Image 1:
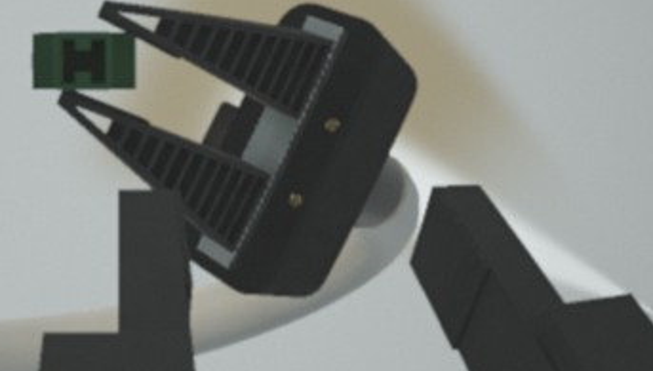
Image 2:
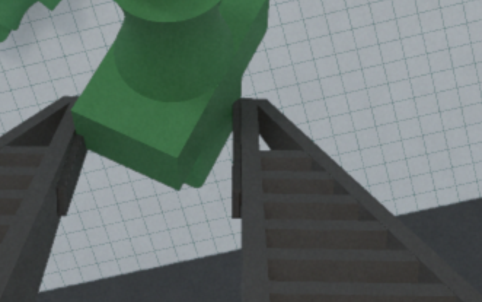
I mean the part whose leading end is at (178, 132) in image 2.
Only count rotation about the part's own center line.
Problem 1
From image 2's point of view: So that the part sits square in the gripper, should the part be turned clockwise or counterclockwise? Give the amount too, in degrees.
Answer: 25° counterclockwise
